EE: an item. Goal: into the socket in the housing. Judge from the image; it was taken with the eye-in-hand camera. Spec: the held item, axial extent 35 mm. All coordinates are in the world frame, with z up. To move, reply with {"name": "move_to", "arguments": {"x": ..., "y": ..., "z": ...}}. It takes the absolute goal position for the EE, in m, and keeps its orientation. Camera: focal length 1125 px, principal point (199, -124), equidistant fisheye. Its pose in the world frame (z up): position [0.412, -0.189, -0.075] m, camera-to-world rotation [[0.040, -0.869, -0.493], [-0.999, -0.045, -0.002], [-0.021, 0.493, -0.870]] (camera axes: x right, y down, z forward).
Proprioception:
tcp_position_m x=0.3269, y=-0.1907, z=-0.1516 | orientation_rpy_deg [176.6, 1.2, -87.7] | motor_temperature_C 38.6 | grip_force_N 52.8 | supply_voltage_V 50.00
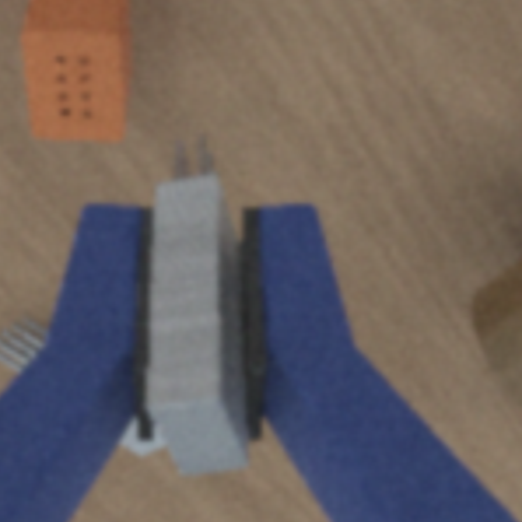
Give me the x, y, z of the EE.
x=0.3269, y=-0.1907, z=-0.1516

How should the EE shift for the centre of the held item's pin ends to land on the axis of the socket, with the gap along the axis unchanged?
{"name": "move_to", "arguments": {"x": 0.3305, "y": -0.1765, "z": -0.1516}}
